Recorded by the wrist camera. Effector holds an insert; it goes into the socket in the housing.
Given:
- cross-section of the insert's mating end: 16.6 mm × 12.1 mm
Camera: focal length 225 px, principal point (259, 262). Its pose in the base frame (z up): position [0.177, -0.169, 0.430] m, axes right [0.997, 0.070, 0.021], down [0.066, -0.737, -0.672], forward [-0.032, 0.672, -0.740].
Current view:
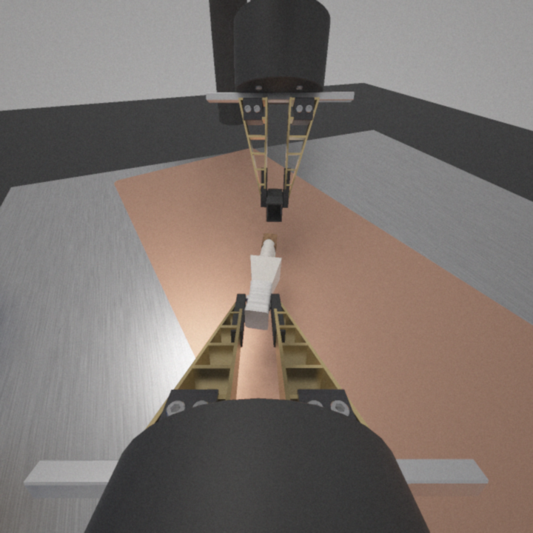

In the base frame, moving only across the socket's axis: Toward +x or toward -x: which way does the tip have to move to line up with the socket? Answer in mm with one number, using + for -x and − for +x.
-2
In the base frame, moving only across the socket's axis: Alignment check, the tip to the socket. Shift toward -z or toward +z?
+z
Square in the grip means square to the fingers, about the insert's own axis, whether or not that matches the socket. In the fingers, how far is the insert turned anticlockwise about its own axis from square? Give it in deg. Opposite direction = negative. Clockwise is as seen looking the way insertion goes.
+1
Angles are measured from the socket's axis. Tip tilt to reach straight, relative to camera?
4° away from the camera.
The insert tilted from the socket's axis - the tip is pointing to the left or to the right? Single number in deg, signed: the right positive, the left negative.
+4
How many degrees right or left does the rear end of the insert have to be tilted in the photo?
4° right.
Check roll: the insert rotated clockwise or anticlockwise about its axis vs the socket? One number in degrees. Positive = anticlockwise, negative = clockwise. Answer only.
-1
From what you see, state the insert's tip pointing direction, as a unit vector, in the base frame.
[0.08, 1.00, -0.05]
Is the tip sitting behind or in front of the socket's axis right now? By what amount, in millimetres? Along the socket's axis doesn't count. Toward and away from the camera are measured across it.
6 mm behind
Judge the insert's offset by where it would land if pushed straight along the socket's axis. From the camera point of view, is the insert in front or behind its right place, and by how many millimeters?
Behind, 6 mm
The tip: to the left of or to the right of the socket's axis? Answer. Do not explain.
left
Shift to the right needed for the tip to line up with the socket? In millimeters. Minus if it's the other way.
+2
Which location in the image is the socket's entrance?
(274, 213)
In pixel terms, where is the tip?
(270, 239)
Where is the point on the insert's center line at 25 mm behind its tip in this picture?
(267, 258)
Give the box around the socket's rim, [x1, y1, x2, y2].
[267, 204, 281, 221]
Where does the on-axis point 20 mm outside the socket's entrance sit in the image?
(273, 223)
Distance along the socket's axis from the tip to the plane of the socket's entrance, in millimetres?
38 mm
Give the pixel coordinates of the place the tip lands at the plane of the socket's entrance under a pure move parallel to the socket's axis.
(271, 218)
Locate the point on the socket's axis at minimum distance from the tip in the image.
(273, 234)
